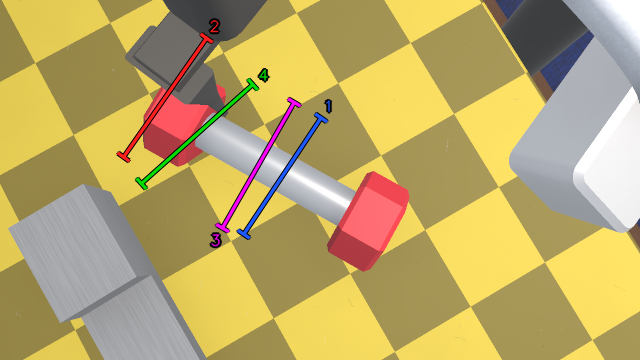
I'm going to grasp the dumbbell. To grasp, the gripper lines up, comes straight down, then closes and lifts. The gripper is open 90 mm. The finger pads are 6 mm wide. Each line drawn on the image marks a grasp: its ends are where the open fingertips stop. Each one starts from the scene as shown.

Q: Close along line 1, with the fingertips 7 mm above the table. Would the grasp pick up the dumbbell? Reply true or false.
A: true

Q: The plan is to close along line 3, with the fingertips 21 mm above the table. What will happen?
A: It's held firmly, and lifts cleanly.
